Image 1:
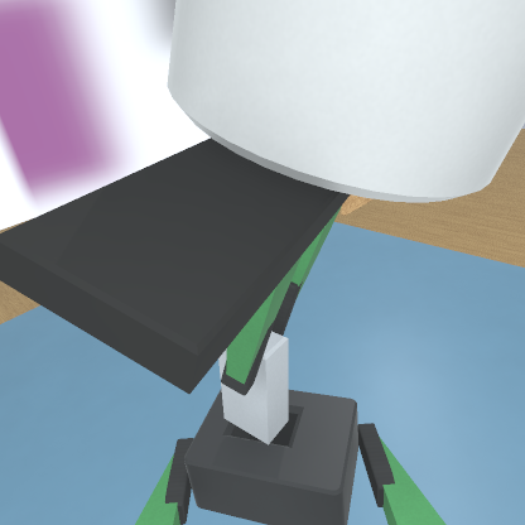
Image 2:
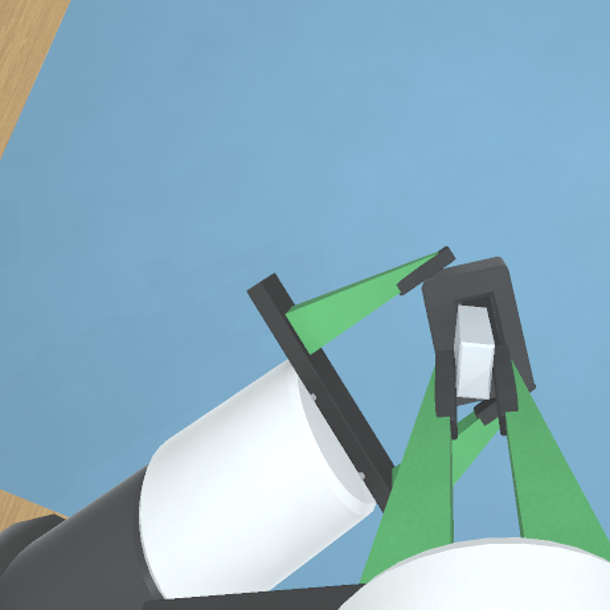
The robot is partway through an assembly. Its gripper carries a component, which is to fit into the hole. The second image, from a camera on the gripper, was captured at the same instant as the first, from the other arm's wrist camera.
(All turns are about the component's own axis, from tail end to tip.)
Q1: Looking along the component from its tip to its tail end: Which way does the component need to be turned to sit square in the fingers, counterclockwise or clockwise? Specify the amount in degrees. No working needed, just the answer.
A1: 10.5° clockwise
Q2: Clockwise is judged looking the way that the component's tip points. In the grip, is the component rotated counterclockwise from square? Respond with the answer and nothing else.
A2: no
